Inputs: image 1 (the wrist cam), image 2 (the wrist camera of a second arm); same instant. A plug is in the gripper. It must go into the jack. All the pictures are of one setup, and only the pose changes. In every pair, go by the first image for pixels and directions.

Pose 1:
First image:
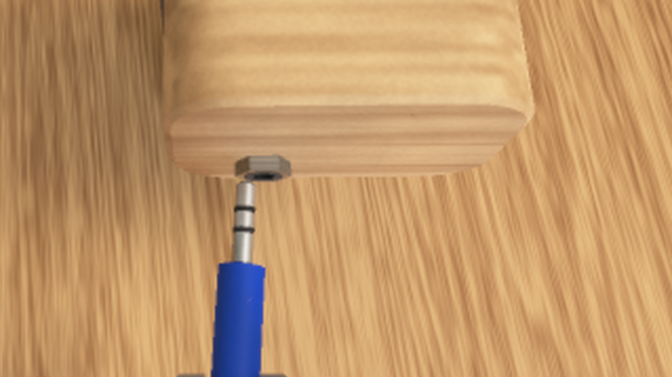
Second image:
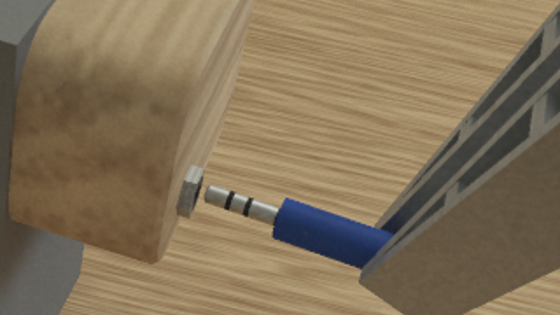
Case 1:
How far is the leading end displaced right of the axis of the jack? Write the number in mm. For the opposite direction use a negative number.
-3
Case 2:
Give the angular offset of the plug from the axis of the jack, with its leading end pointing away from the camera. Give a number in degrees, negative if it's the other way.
+1.8
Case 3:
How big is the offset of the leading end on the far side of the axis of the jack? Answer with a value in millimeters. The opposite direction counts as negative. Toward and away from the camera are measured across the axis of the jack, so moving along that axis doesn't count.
-4
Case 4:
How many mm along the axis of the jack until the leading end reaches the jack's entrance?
2 mm

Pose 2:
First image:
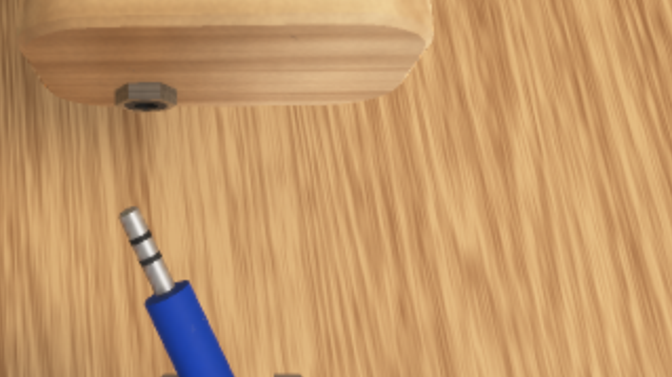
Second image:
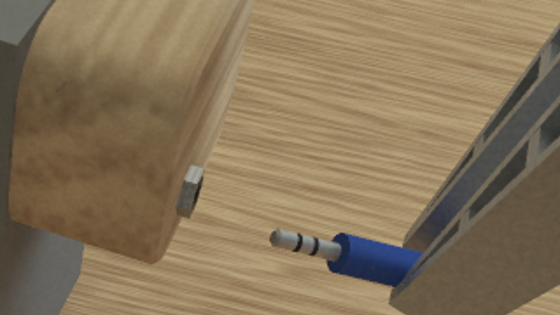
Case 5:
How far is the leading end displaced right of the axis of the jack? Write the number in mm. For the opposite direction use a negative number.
-3
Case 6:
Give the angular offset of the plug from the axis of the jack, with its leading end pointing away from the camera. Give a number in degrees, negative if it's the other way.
-16.3
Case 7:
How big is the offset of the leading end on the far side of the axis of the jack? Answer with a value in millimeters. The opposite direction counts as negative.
+2
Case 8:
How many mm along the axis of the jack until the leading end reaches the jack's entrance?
16 mm
